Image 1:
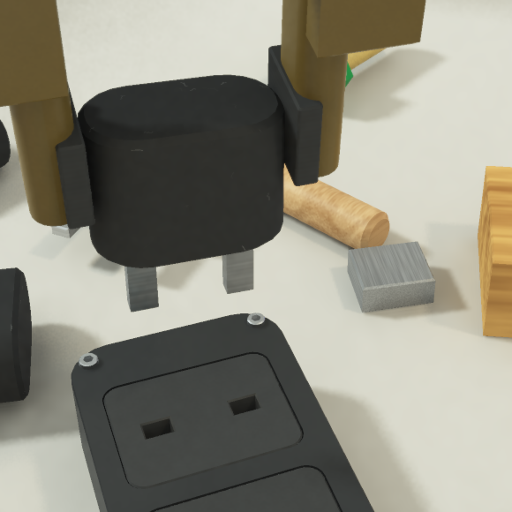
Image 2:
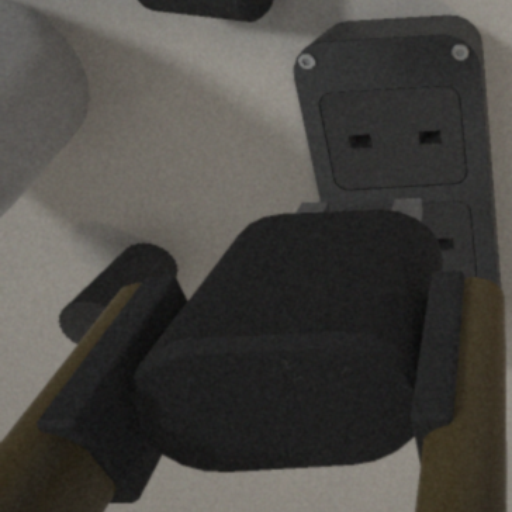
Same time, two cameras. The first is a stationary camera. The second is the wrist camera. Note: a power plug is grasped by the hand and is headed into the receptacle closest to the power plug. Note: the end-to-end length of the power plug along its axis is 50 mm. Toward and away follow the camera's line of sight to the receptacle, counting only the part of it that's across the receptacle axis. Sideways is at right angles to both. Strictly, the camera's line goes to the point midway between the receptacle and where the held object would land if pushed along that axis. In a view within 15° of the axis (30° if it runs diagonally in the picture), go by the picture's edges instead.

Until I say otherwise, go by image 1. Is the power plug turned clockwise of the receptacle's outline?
Yes.

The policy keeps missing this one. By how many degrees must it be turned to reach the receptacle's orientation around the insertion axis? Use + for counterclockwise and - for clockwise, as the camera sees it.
2°

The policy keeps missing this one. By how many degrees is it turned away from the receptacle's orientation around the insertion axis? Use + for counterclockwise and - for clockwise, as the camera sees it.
-2°

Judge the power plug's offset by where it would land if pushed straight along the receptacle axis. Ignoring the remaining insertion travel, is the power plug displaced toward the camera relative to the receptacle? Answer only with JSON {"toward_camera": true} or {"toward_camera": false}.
{"toward_camera": false}

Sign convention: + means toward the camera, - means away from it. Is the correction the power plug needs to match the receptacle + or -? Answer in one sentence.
The correction is +.

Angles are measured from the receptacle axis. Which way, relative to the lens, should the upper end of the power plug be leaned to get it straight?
Toward the lens

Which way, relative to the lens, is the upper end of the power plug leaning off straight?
Away from the lens
